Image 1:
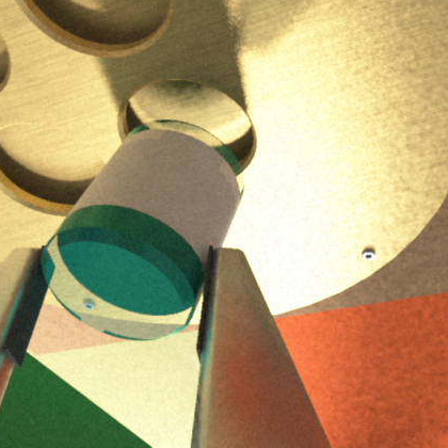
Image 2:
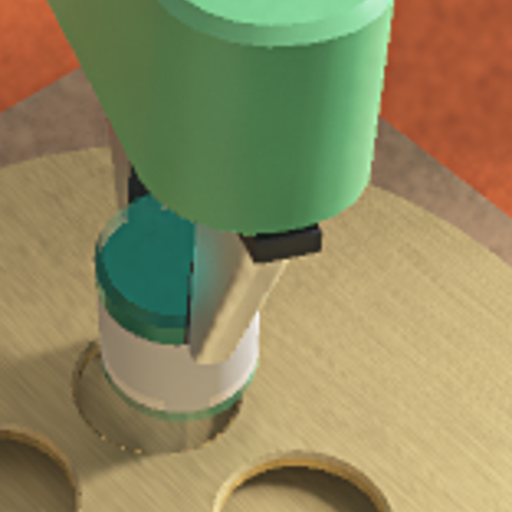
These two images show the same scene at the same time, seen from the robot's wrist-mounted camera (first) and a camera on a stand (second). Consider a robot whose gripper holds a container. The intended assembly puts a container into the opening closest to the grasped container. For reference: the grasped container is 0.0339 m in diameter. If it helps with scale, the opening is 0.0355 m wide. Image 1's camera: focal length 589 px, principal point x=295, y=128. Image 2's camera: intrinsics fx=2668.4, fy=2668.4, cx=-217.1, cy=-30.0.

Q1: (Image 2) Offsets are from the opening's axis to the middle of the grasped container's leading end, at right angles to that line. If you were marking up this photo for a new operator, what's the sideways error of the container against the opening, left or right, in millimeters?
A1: Right, 4.5 mm
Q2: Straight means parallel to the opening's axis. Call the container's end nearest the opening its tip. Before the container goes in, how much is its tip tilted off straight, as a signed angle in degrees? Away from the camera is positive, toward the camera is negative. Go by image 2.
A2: +8.7°
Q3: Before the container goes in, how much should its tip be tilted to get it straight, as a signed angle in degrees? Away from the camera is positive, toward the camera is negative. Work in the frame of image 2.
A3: -8.7°
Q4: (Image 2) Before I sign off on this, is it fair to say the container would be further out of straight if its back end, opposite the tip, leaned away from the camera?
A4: No
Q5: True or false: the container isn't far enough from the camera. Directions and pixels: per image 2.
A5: False
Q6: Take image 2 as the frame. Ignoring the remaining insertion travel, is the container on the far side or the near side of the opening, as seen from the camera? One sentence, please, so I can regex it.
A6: It is on the far side.
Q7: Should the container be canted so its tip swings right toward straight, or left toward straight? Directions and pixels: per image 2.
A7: Left
